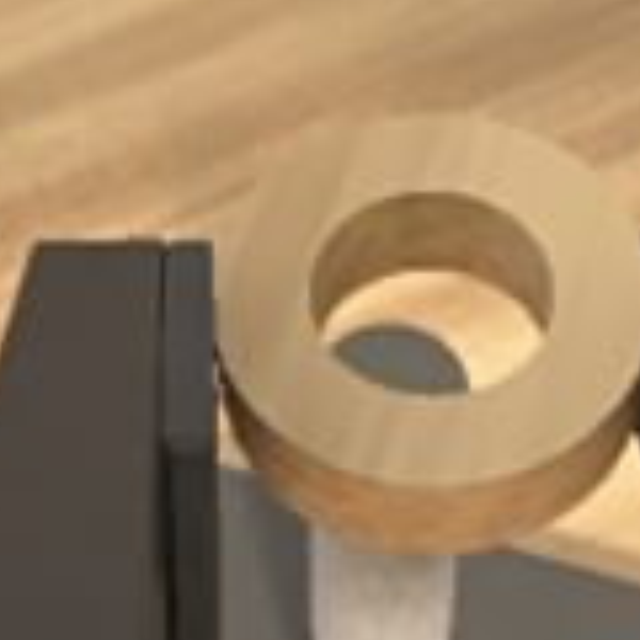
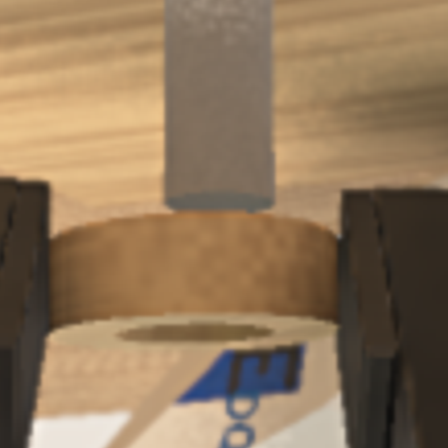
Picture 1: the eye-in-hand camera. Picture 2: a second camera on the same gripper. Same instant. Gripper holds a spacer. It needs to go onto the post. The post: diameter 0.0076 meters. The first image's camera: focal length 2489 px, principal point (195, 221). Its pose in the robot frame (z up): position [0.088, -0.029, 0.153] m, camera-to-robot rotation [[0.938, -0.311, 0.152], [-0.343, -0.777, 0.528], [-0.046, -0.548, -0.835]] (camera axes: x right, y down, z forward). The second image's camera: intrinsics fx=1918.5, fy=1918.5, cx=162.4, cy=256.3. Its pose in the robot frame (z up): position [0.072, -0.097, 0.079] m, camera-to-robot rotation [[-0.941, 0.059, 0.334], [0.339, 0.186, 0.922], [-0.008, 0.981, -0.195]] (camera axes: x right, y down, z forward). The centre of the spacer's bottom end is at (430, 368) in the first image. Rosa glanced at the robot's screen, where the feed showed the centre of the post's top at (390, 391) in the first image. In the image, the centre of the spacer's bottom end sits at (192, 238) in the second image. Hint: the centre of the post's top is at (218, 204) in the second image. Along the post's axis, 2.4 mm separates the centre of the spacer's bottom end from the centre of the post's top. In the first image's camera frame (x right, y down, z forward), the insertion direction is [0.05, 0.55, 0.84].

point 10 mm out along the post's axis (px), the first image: (394, 279)
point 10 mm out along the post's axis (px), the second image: (218, 349)
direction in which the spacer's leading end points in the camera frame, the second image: [-0.02, -0.99, 0.17]
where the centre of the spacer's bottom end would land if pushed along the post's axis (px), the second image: (192, 203)
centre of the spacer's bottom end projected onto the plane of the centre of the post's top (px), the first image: (428, 393)

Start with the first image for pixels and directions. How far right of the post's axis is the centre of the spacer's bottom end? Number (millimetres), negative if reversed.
+1.8

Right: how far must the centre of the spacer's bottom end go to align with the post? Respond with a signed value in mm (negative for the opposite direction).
-1.8

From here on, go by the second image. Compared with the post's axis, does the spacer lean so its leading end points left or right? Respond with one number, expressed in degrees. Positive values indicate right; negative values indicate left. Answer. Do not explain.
-1.6

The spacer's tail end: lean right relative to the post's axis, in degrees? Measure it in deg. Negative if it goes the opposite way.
+1.6
